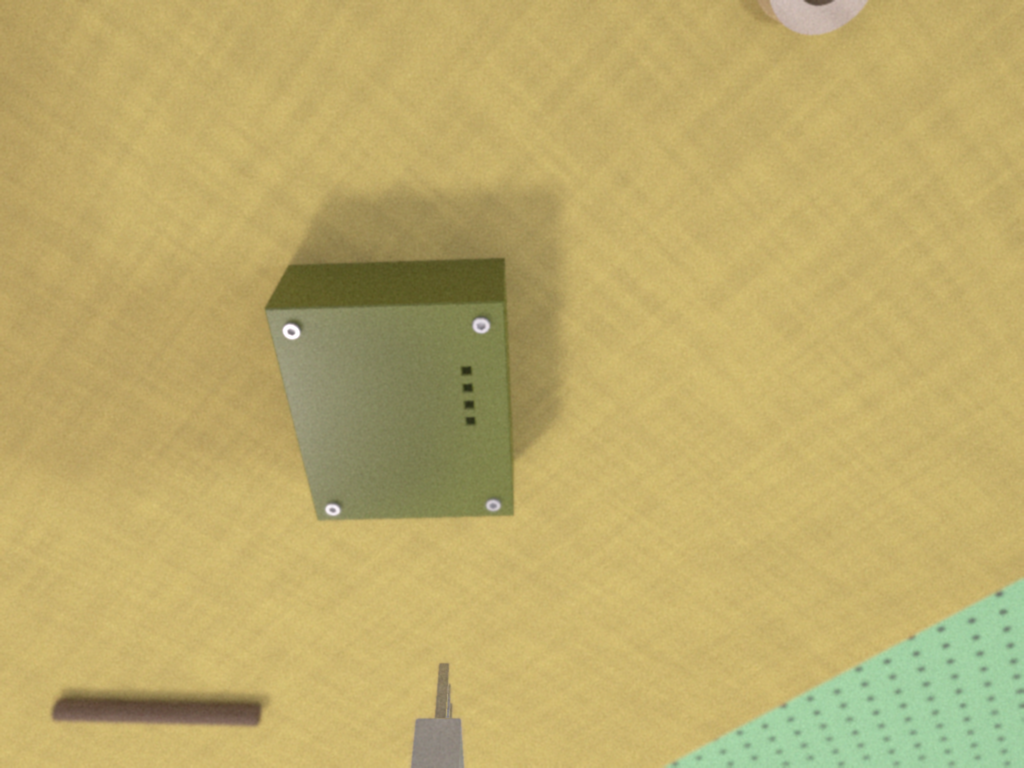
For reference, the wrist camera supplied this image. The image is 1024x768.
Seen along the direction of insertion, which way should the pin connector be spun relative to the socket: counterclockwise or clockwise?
It should be spun counterclockwise.
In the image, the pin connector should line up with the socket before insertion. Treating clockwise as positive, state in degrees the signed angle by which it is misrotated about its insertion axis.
+2°
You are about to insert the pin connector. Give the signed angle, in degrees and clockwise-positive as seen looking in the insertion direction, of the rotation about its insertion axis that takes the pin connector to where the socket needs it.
-2°
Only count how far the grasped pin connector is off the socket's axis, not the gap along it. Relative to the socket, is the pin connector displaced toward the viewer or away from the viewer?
Toward the viewer
